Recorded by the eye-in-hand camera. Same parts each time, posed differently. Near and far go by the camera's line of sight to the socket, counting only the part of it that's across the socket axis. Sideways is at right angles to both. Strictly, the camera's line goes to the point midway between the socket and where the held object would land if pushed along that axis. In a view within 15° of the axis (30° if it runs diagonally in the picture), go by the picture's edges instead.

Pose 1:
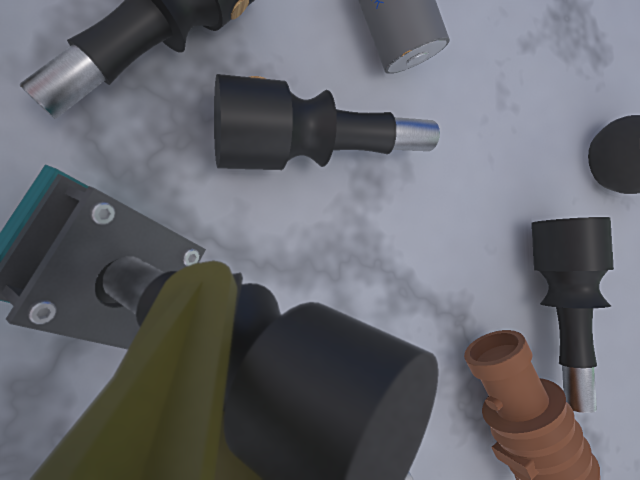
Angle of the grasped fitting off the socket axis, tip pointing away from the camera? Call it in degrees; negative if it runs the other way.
-1
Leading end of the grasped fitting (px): (124, 277)
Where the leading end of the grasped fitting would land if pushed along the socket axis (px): (124, 276)

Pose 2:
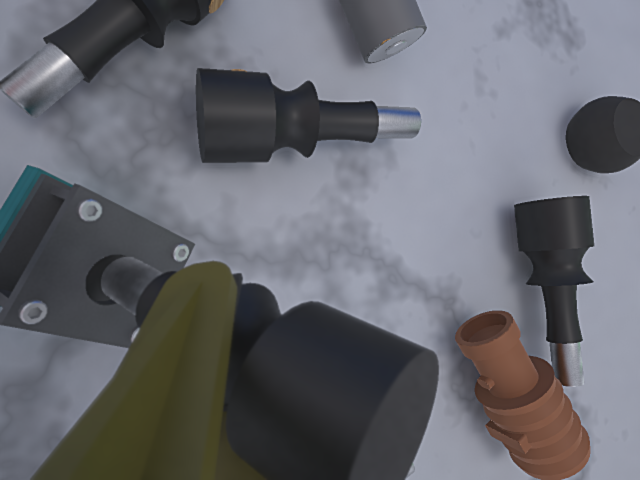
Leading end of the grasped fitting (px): (122, 277)
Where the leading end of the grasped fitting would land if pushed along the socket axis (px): (118, 275)

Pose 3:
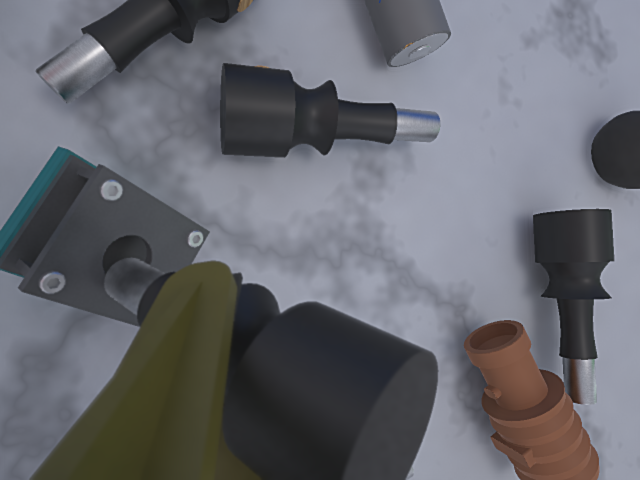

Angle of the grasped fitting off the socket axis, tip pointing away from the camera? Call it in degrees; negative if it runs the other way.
-1
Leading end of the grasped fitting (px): (126, 278)
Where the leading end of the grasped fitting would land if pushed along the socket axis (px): (118, 273)

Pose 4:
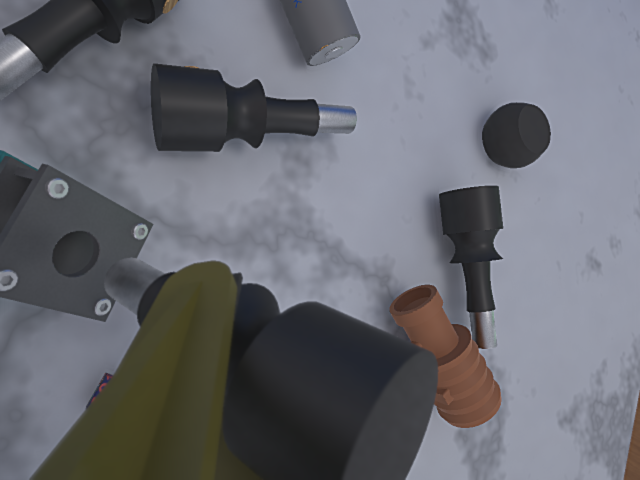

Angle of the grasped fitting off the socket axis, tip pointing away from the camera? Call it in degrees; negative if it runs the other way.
8
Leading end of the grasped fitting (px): (126, 278)
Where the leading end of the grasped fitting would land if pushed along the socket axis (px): (78, 260)

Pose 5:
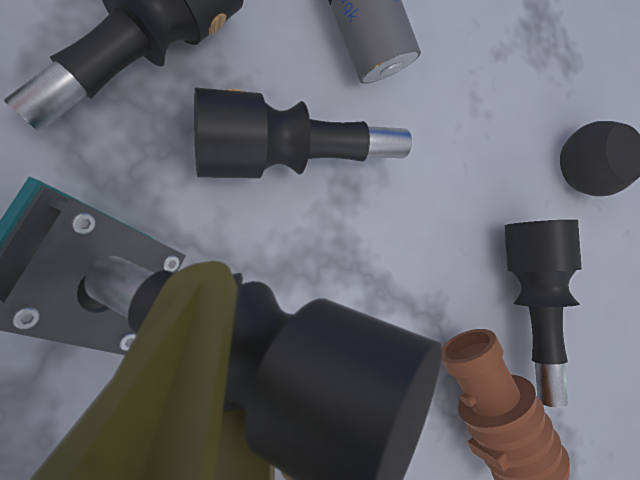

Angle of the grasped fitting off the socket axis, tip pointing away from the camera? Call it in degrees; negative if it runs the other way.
-6
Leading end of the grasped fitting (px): (106, 277)
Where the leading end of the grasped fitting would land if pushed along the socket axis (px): (89, 267)

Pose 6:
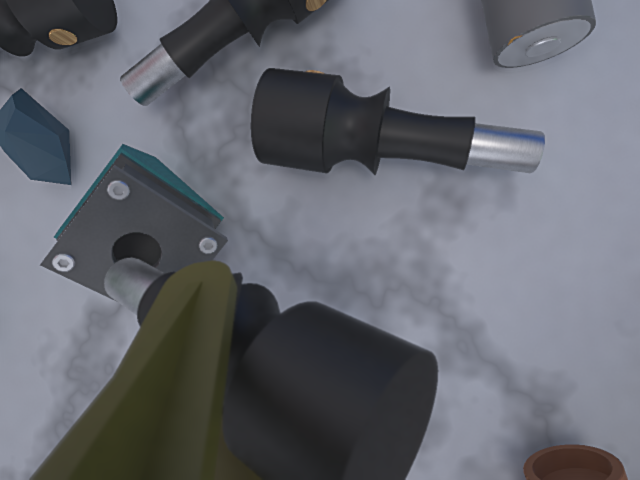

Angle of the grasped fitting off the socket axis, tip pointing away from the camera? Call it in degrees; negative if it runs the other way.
11
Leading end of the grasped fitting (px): (126, 278)
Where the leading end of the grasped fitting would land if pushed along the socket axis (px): (130, 256)

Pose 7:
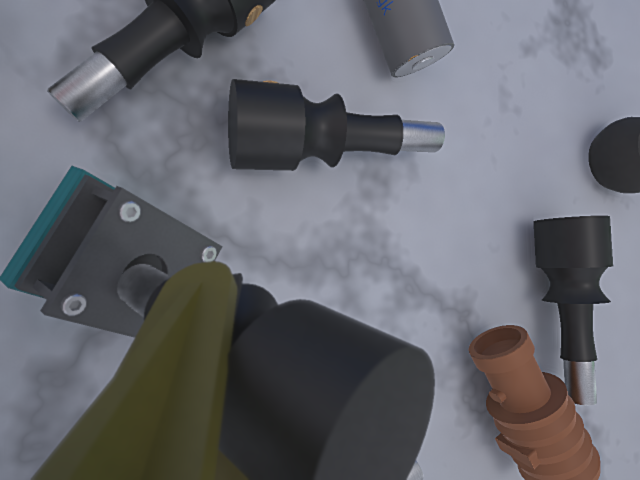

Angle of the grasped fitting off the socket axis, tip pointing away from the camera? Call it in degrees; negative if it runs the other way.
6
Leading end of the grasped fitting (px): (139, 284)
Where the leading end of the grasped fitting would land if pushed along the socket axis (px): (137, 283)

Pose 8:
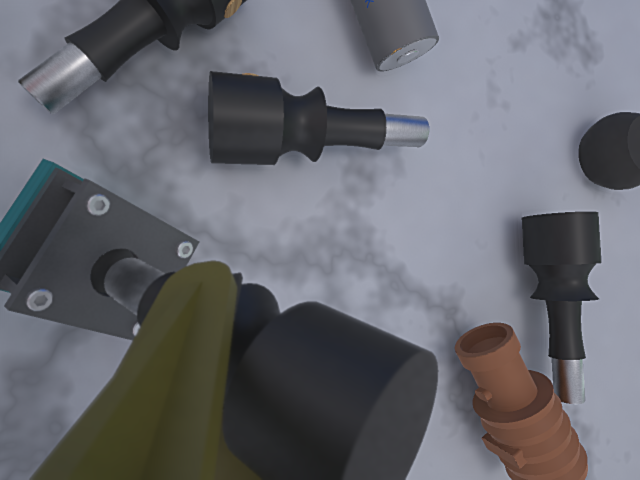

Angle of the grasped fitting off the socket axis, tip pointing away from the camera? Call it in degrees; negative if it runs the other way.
0
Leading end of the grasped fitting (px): (126, 278)
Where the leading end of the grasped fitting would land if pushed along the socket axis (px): (117, 272)
